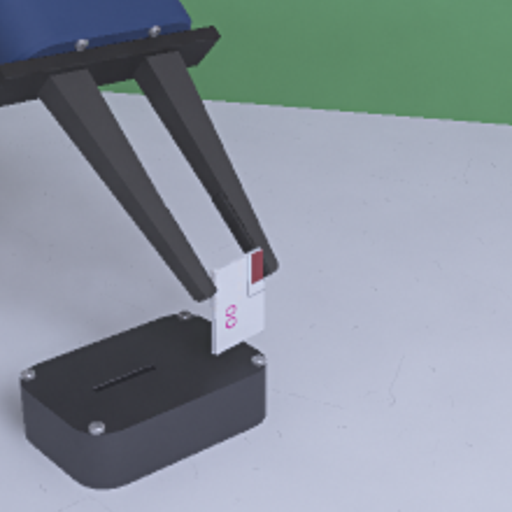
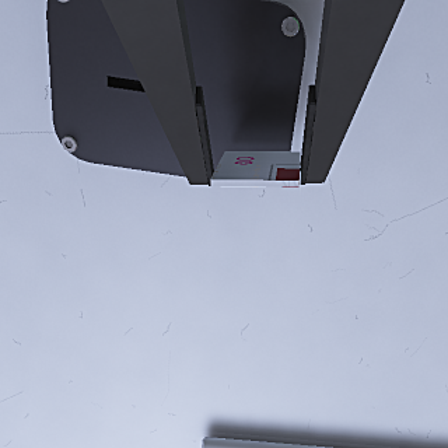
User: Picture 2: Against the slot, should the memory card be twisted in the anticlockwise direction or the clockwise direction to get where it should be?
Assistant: clockwise

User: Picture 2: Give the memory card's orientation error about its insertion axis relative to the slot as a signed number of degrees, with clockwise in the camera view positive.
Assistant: -8°

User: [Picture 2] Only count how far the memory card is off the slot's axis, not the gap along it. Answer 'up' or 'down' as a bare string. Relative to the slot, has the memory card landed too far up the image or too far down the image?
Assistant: down

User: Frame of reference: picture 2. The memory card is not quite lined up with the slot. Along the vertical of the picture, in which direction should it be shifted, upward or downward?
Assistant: Upward

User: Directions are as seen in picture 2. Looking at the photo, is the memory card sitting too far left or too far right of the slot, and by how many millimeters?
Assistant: Too far right, 37 mm

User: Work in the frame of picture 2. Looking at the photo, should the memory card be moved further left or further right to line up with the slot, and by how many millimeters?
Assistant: Further left, 37 mm

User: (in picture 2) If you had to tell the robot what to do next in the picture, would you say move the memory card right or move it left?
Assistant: I'd say move it left.
